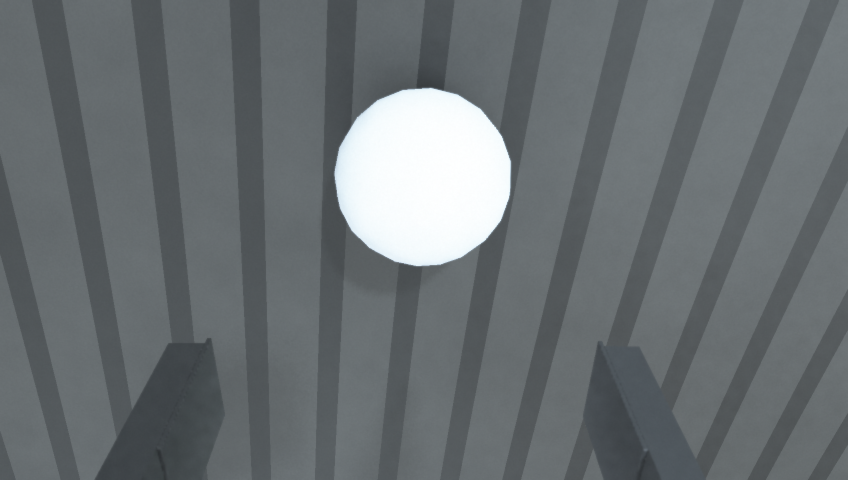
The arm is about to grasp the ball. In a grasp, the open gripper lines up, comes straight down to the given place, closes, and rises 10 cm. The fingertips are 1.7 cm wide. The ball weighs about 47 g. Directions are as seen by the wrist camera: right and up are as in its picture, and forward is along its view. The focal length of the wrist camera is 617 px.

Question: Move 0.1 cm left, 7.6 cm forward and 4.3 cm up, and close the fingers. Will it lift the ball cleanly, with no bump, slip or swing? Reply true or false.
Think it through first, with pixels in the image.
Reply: Open fingertips: [300, 170] and [516, 173]
Their height above the table: 3.3 cm
Way in: clear.
The fingers overlap it by 2.1 cm from their tips.
Width at the pads: 5.1 cm
Once gripped, the pads press on it about 10° from head-on.
Weight: about 47 g
Center of mass: [423, 178], 0.5 cm horizontally from the middle of where it's gripped
The pads can hold that.
Answer: true

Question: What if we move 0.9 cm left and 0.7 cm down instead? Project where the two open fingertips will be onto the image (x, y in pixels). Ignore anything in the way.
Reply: [164, 421] and [536, 422]

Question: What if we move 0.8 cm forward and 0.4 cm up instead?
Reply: [233, 345] and [578, 348]

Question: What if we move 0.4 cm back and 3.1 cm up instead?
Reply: [210, 190] and [596, 196]
